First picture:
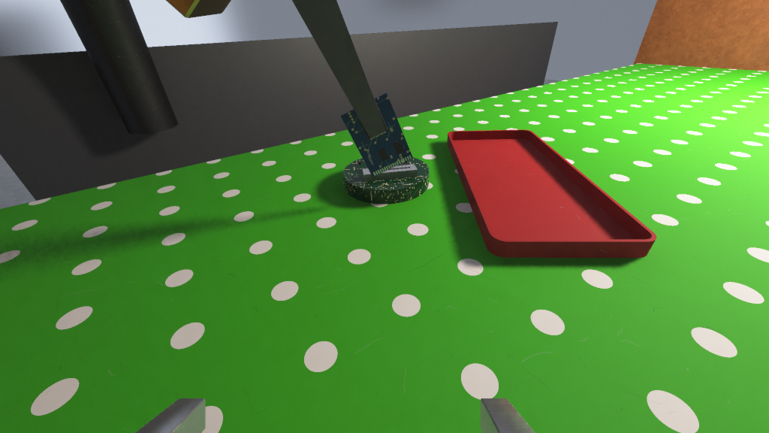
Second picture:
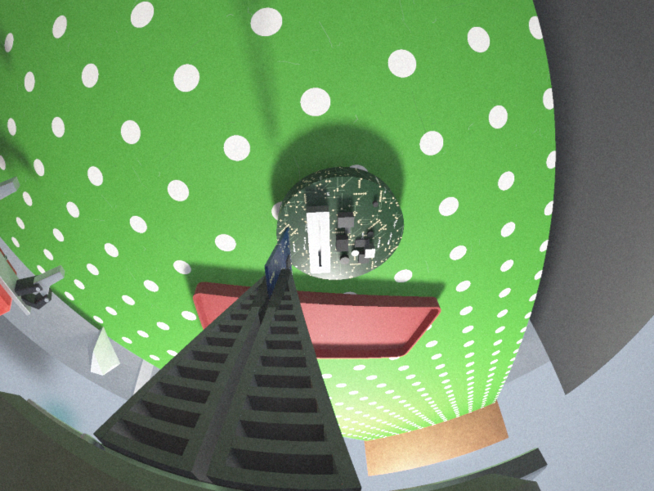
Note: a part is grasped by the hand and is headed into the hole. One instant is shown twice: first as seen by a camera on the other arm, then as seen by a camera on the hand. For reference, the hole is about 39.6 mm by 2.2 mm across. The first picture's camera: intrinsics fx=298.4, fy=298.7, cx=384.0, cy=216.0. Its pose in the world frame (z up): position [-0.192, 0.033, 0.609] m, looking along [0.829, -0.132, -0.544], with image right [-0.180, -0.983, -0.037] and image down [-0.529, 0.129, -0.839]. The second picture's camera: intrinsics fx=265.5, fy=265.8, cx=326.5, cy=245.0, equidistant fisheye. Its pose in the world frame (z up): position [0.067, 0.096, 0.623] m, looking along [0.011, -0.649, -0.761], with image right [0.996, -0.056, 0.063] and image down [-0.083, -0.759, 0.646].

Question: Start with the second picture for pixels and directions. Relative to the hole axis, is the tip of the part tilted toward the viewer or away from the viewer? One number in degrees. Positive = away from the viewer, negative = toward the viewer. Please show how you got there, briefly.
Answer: Tip at [289, 257]
10 mm back along its center line: [287, 263]
If it were straight, that would be at [289, 269]
The difference has a component of 4.4 px toward the viewer
At about 1.22 px/mm, that's 4.4 / 1.22 = 3.6 mm
Its rear end leans asin(3.6 / 10) = 21° that way, so its tip points away from the viewer
Answer: 21
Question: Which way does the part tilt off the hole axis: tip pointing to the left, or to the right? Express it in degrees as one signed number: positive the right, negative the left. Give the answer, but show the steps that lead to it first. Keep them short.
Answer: Tip at [289, 257]
10 mm back along its center line: [287, 263]
If it were straight, that would be at [289, 269]
The difference has a component of 1.3 px to the left
At about 1.7 px/mm, that's 1.3 / 1.7 = 0.8 mm
Its rear end leans asin(0.8 / 10) = 5° that way, so its tip points to the right
Answer: 5
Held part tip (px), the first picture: [392, 167]
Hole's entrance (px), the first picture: [389, 169]
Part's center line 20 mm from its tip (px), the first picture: [383, 148]
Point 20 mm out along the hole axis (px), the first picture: [389, 148]
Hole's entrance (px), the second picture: [319, 245]
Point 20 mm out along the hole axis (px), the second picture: [320, 267]
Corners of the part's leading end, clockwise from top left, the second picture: [286, 227], [288, 226], [293, 285], [291, 285]
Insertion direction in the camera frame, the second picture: [-0.06, -0.65, 0.76]
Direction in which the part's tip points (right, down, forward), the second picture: [0.00, -0.32, 0.95]
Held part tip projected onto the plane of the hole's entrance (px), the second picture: [290, 246]
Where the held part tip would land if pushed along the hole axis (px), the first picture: [392, 177]
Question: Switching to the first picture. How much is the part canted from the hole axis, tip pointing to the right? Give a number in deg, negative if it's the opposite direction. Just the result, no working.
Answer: 21
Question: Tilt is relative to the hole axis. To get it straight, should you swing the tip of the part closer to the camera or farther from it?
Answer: closer
